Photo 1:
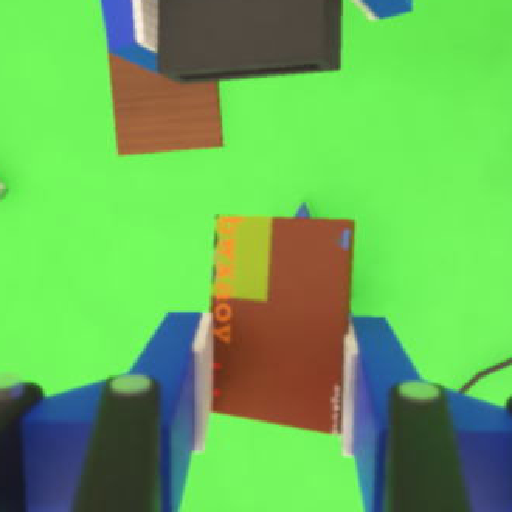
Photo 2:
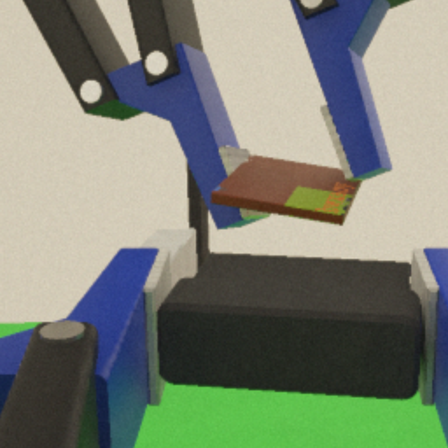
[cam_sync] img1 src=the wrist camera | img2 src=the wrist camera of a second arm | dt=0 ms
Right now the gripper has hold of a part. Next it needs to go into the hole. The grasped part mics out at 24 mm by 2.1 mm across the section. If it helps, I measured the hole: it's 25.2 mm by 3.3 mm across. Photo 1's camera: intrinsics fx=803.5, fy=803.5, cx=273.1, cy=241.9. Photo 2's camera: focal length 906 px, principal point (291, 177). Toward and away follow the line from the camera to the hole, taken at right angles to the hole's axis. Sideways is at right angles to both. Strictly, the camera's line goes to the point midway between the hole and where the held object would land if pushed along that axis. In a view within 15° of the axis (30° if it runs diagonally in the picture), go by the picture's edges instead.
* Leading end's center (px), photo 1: (282, 217)
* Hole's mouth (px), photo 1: (246, 72)
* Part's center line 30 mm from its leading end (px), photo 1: (271, 409)
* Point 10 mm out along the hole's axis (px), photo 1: (245, 132)
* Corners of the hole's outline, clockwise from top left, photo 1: (175, 76), (314, 63), (321, 68), (185, 80)
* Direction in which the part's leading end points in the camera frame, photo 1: [0.06, -1.00, 0.01]
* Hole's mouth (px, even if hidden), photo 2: (308, 282)
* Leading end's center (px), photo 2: (276, 209)
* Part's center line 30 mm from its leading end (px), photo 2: (304, 170)
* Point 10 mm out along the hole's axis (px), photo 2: (315, 259)
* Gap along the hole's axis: 24.4 mm
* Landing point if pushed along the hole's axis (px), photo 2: (251, 256)
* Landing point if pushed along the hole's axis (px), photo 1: (286, 62)
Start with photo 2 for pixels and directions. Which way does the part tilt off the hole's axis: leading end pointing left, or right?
Left
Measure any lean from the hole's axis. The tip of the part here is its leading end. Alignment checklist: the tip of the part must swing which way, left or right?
right
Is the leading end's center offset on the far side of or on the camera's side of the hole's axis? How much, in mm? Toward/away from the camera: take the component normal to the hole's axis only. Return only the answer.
Camera's side, 0.3 mm
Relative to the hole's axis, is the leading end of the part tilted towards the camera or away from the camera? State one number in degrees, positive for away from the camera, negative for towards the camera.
0
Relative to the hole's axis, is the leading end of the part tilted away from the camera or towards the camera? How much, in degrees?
0 degrees
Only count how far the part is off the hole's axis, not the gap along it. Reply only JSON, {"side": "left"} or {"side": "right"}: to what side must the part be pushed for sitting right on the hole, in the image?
{"side": "right"}
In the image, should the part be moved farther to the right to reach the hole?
Yes
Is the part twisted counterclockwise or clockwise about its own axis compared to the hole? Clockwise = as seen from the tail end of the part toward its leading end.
Counterclockwise
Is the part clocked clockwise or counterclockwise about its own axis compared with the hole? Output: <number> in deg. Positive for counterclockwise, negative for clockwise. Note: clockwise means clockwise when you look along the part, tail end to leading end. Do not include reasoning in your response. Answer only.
7
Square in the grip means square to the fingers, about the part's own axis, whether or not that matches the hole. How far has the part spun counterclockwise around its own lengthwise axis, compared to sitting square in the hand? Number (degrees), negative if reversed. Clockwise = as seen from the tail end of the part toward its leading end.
30
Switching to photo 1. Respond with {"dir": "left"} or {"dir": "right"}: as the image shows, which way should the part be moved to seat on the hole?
{"dir": "left"}
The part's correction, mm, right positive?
-6.3 mm
